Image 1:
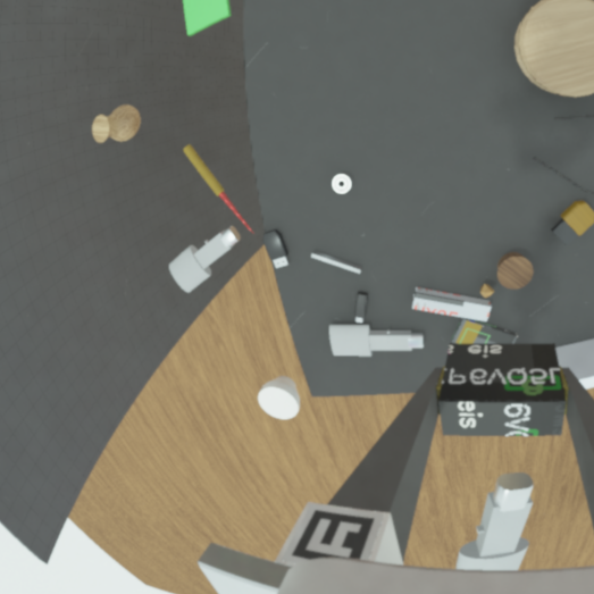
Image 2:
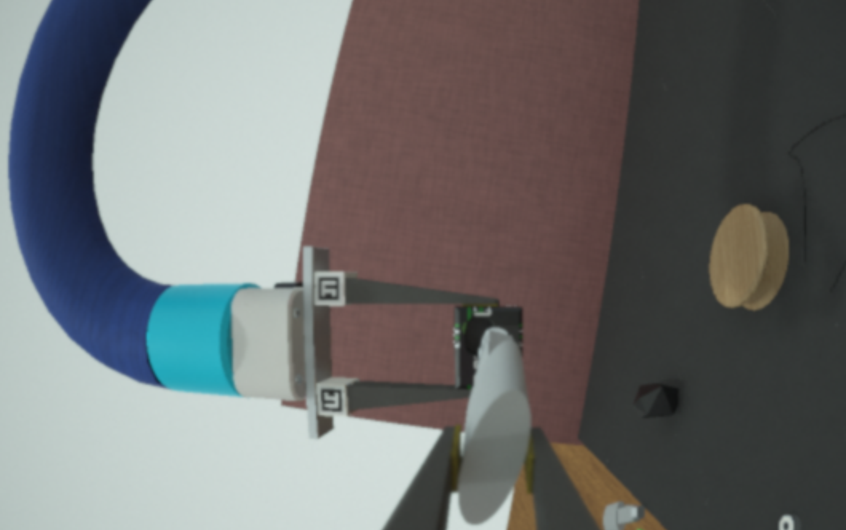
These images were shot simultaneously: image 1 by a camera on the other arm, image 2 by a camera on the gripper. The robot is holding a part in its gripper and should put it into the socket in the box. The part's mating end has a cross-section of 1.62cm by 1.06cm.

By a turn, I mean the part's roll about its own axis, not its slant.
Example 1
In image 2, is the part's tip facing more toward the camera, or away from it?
away

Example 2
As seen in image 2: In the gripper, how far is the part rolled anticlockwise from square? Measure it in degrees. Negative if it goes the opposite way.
-16

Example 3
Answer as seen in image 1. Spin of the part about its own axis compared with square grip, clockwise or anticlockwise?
anticlockwise

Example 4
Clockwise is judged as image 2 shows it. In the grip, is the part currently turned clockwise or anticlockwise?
clockwise
